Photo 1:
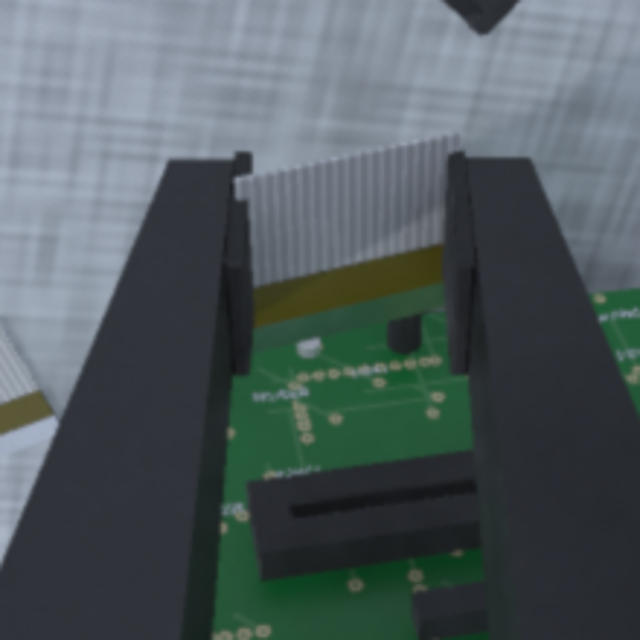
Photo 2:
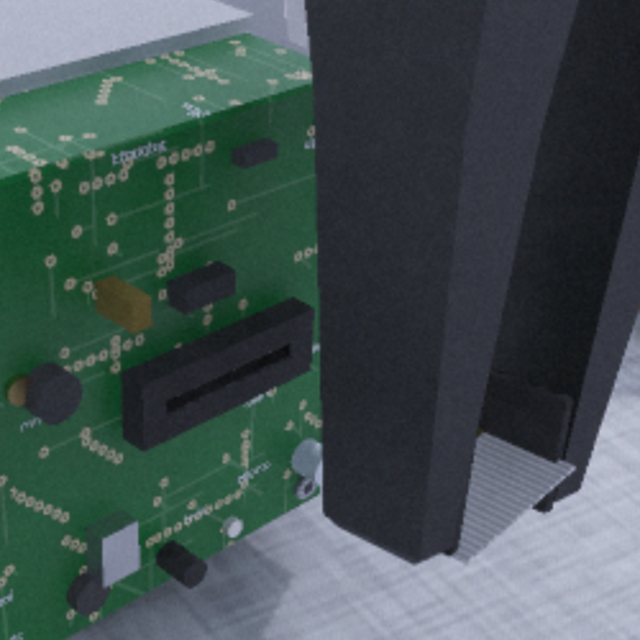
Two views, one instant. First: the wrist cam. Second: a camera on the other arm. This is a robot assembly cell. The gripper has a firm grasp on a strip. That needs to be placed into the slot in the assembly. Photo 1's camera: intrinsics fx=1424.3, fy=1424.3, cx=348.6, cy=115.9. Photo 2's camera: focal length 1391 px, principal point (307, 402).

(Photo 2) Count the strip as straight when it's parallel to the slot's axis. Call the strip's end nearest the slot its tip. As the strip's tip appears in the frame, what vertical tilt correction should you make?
Tip tilted up
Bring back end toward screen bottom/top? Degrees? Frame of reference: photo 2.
Toward screen bottom, 4°
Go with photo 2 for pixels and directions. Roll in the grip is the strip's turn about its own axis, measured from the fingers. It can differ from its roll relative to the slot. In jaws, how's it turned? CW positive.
-19°
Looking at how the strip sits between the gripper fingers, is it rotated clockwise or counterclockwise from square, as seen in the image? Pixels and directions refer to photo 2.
Counterclockwise
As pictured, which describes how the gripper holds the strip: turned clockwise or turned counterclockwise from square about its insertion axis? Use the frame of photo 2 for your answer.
It's held turned counterclockwise from square.
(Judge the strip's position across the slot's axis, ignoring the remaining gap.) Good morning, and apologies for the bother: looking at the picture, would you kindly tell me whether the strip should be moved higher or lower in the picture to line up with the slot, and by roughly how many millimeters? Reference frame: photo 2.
Lower, by 2.5 mm
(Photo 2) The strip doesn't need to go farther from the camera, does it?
No, it doesn't.
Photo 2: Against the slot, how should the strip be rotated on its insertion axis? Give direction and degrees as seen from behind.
Clockwise 8°
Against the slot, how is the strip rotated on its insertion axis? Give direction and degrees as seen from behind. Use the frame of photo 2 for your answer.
Anticlockwise 8°
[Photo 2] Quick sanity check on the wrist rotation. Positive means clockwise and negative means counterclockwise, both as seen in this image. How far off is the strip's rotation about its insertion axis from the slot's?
-8°
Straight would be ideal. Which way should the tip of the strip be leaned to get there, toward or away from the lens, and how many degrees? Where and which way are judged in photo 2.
Toward the lens, 2°
